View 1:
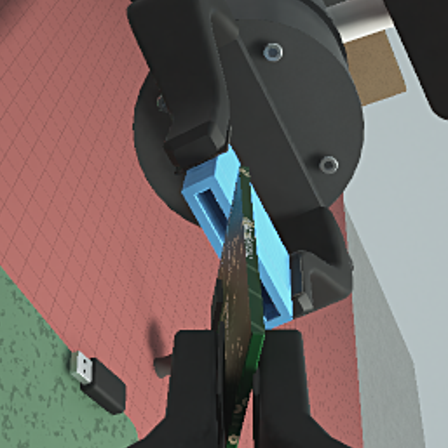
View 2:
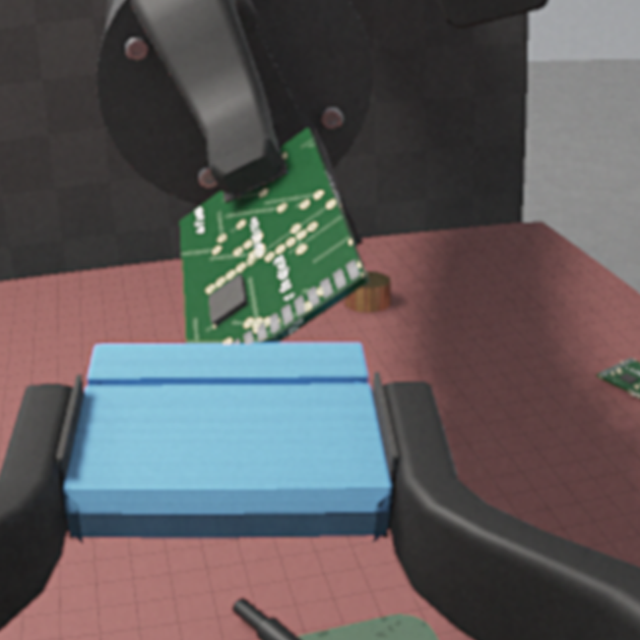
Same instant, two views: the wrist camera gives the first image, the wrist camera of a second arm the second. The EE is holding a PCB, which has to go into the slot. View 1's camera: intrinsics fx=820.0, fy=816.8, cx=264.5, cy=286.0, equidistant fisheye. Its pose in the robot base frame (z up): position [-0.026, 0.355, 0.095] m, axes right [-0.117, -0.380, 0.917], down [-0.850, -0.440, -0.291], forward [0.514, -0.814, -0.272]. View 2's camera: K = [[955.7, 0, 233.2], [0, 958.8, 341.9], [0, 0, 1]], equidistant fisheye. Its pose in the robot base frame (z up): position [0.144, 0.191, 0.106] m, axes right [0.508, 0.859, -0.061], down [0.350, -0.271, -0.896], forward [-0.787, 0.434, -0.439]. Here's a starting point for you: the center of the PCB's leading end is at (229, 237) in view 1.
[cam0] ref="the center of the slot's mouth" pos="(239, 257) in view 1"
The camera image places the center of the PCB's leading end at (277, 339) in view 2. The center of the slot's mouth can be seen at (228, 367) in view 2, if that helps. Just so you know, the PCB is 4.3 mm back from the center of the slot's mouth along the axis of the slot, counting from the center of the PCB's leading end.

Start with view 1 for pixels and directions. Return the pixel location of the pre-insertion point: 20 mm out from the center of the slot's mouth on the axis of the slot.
(235, 313)
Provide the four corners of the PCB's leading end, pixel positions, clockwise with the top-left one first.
(239, 164), (248, 166), (220, 303), (211, 302)
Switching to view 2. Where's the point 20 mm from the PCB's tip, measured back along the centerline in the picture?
(261, 261)
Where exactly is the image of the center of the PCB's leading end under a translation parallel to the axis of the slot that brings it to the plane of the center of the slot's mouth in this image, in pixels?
(278, 357)
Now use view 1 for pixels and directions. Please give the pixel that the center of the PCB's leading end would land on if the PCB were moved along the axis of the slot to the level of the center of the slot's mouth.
(230, 227)
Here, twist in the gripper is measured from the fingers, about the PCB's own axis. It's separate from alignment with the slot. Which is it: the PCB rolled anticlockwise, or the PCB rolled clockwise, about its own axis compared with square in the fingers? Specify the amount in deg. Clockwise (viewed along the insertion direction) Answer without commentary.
clockwise, 11°
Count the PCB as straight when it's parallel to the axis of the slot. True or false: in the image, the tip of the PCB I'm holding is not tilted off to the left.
False
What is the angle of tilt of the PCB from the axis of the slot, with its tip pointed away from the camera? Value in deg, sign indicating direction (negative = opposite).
-2
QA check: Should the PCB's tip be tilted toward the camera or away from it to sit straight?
The tip should be tilted 2° away from the camera.
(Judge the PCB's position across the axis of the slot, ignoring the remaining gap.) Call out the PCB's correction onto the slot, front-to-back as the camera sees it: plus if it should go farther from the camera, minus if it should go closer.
+5.8 mm
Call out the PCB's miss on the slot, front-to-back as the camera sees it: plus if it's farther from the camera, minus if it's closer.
-5.8 mm
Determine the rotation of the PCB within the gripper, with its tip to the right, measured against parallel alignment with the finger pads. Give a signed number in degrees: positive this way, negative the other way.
-2
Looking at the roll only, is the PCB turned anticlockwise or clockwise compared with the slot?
clockwise
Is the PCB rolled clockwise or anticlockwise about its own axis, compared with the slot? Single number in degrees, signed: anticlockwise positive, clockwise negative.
-37
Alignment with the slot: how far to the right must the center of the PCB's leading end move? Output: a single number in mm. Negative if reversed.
+2.0
